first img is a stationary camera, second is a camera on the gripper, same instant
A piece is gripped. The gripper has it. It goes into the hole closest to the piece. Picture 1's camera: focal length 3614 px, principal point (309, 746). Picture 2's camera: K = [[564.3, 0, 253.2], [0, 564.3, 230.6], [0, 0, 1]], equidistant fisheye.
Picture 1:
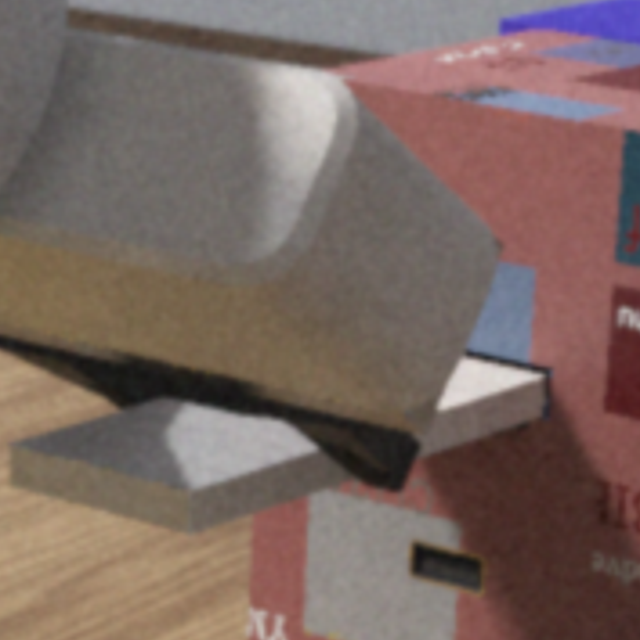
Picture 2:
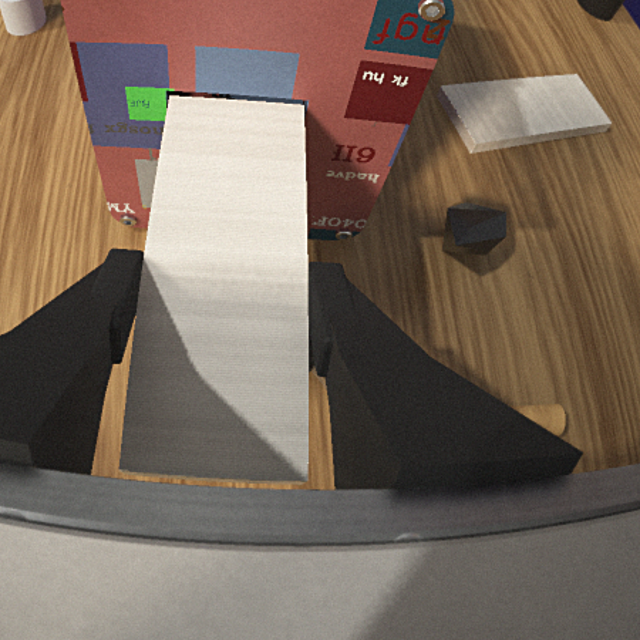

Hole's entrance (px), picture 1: (457, 373)
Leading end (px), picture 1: (456, 376)
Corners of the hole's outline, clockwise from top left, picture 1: (370, 329), (551, 369), (548, 419), (367, 377)
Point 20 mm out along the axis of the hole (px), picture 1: (375, 399)
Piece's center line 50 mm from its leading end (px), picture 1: (240, 443)
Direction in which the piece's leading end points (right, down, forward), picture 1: [0.60, -0.26, 0.76]
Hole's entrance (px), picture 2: (236, 106)
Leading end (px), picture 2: (236, 108)
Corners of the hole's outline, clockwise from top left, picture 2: (166, 91), (308, 101), (303, 122), (167, 113)
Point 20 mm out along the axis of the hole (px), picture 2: (231, 177)
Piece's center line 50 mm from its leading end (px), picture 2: (222, 315)
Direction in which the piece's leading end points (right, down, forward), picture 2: [0.03, -0.86, 0.51]
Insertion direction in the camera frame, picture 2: [0.03, -0.86, 0.51]
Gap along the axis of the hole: 0.2 mm
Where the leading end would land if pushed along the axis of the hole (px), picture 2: (236, 107)
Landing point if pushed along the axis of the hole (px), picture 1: (457, 375)
